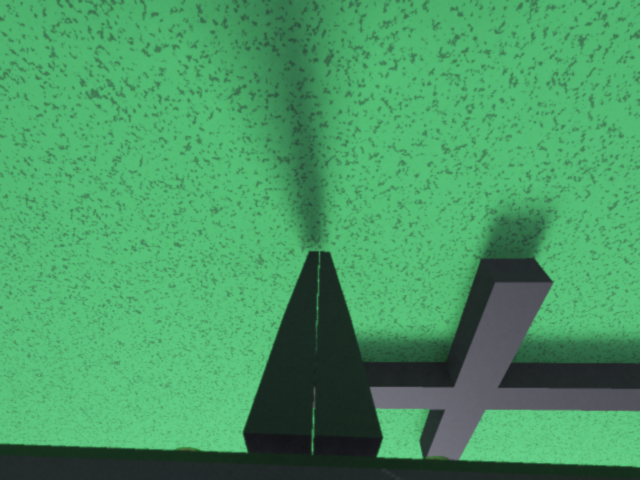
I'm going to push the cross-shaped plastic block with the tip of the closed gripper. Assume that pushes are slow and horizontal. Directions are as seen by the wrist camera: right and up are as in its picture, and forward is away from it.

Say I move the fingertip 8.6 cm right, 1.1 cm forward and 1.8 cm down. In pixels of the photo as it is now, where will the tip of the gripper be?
(556, 317)

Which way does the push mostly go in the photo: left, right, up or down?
right

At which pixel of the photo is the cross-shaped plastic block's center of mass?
(465, 386)

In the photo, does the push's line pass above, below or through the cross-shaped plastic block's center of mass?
Above it

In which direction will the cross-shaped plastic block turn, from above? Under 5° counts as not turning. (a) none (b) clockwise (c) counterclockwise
b
